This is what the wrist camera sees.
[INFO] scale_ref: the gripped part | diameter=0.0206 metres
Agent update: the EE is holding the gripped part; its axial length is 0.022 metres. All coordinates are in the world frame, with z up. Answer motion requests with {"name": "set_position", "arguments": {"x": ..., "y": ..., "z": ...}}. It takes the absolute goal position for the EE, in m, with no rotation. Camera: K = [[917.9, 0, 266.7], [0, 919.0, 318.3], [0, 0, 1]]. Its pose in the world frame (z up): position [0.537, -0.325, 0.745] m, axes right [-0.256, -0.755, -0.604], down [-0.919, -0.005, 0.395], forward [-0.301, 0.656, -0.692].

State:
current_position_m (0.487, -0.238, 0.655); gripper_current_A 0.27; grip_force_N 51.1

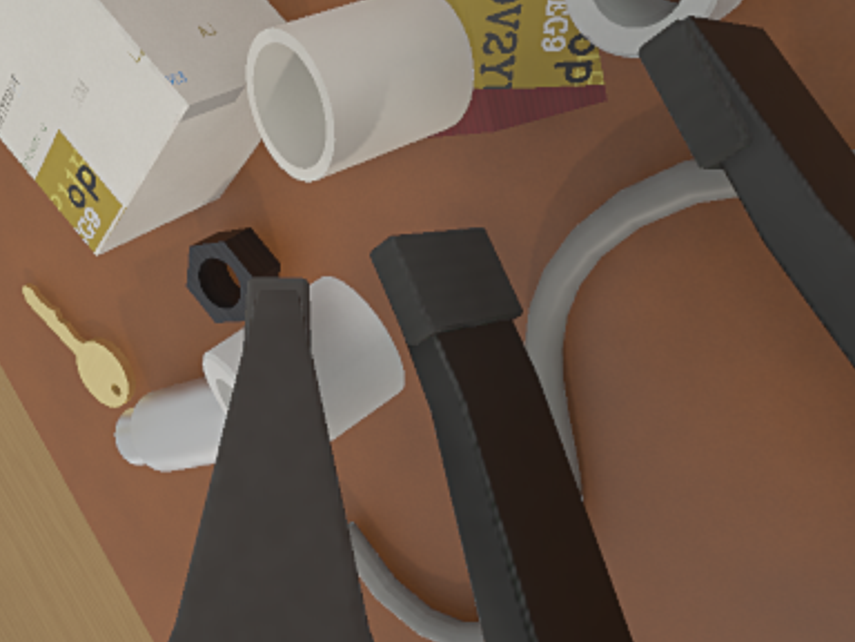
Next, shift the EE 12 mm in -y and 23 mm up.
{"name": "set_position", "arguments": {"x": 0.487, "y": -0.250, "z": 0.678}}
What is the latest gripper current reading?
0.27 A
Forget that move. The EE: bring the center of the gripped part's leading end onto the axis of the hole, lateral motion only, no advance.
{"name": "set_position", "arguments": {"x": 0.520, "y": -0.217, "z": 0.647}}
